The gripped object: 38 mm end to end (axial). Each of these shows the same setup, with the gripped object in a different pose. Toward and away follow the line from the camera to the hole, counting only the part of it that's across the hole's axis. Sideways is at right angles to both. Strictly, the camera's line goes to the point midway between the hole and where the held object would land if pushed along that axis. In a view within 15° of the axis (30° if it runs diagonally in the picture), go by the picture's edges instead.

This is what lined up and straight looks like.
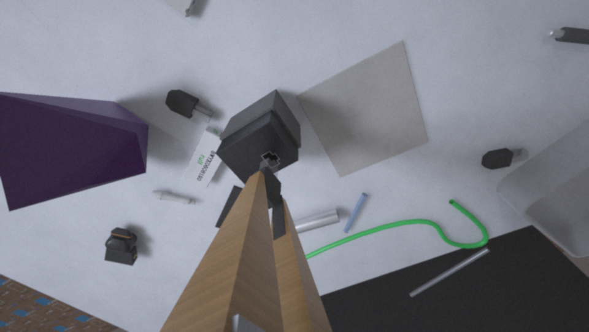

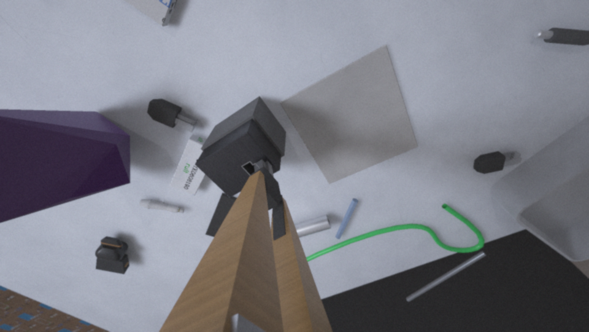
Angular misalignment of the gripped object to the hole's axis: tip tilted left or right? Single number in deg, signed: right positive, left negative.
-9
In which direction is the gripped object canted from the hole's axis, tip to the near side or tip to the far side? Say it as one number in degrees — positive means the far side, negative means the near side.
5
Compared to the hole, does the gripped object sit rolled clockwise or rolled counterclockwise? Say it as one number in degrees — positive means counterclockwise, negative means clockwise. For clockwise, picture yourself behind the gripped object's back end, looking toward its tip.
-1
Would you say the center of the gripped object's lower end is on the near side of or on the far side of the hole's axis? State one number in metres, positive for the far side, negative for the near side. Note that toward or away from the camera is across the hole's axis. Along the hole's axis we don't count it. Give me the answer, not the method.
-0.0052
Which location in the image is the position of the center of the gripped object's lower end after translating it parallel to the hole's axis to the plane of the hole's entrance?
(263, 166)

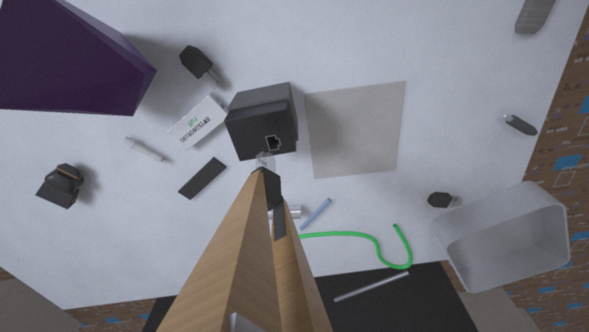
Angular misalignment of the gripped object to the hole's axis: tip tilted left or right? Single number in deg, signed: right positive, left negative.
-7
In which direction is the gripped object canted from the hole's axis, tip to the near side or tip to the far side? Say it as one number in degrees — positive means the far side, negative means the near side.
-15
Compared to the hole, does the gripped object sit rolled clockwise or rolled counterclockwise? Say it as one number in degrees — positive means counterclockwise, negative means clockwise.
32
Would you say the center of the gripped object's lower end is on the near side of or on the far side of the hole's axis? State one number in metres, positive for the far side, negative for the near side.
-0.0030
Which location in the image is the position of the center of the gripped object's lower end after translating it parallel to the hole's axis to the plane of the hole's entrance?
(269, 138)

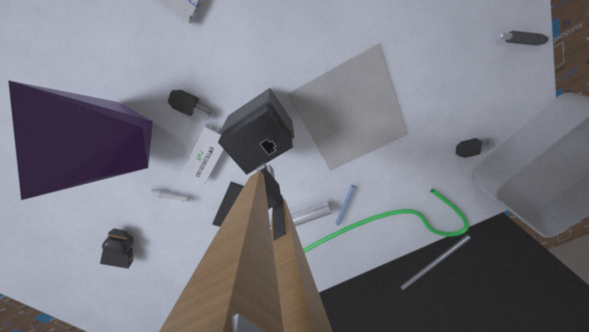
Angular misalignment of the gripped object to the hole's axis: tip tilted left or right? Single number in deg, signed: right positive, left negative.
-4
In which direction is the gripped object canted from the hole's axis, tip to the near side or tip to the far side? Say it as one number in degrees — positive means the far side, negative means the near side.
5
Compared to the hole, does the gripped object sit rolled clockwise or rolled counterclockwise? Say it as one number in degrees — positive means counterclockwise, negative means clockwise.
0
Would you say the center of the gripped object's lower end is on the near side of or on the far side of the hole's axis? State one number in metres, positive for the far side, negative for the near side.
0.0038
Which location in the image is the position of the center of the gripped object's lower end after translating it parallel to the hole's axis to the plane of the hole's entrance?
(266, 151)

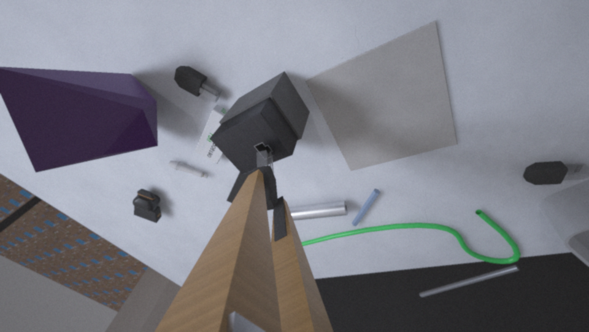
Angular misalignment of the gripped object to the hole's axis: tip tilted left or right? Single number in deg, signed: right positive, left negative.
-21
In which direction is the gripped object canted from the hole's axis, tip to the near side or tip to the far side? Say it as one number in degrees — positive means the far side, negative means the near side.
-2
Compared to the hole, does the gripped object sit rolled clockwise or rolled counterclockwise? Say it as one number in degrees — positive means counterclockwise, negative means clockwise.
-23
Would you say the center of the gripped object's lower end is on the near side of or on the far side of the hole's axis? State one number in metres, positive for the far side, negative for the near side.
0.0001
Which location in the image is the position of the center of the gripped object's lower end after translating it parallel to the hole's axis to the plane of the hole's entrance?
(265, 152)

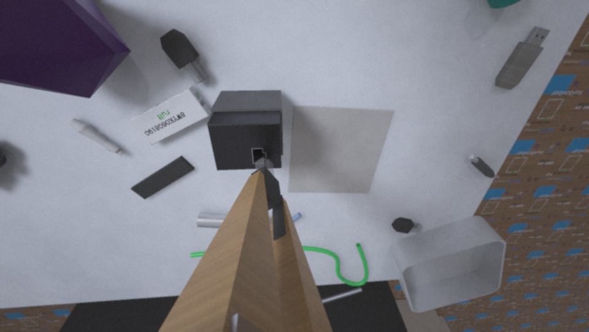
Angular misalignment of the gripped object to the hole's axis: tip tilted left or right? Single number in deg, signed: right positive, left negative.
-4
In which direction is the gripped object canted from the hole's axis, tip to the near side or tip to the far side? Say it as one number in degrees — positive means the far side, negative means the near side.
0
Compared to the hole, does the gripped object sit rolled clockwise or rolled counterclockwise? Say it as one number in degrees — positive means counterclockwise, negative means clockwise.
32
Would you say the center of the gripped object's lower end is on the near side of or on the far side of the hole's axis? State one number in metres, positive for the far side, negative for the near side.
0.0026
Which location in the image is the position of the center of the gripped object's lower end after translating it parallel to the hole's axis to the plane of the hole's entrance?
(264, 159)

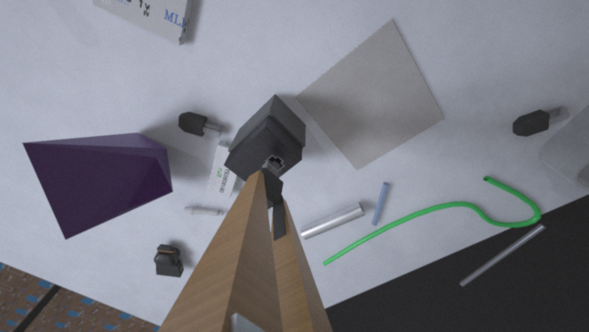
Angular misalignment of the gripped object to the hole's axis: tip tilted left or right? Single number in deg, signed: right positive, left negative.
2
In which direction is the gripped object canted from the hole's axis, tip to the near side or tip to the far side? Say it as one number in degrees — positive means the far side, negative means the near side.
3
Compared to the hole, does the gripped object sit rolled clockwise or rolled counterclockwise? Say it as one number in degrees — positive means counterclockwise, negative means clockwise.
2
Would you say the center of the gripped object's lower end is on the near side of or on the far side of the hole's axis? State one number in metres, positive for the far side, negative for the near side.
-0.0031
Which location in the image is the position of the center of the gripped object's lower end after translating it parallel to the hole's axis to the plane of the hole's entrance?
(273, 159)

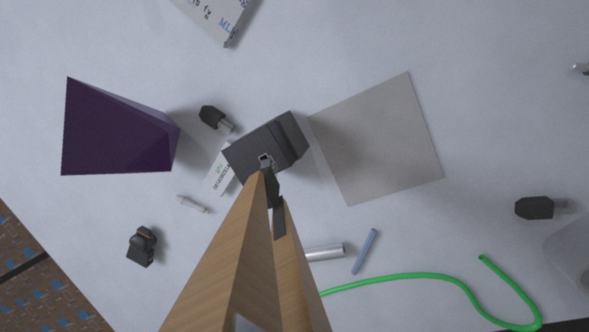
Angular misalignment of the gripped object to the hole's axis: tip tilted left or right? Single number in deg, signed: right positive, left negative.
-13
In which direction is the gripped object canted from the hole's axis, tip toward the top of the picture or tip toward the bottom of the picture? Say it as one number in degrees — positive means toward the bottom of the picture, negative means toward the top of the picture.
-14
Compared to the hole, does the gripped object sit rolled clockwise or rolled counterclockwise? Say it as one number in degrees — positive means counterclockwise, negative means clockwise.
-12
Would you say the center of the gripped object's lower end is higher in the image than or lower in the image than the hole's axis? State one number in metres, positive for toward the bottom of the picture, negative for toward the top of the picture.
-0.0044
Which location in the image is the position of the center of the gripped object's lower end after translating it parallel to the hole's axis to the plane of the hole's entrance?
(277, 157)
